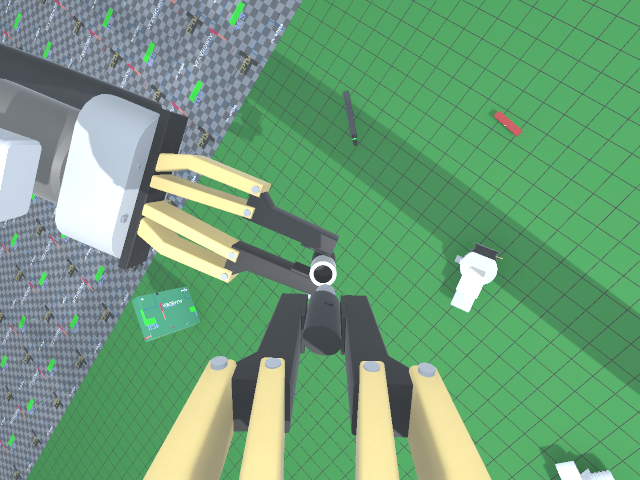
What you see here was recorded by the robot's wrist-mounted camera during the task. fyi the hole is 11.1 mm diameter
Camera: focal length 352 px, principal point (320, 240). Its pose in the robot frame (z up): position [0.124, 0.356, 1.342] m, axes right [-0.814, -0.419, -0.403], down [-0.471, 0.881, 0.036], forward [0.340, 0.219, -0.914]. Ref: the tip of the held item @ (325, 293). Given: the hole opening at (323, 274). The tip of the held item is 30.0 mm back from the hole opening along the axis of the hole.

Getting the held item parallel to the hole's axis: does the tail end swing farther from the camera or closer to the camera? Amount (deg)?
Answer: 3 degrees farther
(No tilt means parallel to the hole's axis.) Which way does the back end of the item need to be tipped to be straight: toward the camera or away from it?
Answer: The back end needs to be tipped away from the camera.
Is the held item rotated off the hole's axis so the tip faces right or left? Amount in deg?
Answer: 1 degree right
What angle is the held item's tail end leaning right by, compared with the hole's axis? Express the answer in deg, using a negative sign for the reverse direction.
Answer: -1
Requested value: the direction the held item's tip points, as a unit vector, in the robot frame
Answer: [0.39, 0.04, -0.92]
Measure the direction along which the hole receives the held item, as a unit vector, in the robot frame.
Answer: [0.42, 0.00, -0.91]
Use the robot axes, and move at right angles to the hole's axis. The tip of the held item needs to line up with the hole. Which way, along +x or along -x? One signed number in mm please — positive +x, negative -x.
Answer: 1
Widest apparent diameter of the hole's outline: 19 px
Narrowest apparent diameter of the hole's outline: 18 px
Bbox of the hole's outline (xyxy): [313, 265, 332, 283]
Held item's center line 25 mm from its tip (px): (324, 312)
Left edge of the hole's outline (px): (313, 273)
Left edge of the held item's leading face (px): (316, 293)
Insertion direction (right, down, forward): [0.03, -0.23, 0.97]
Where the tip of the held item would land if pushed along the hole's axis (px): (326, 274)
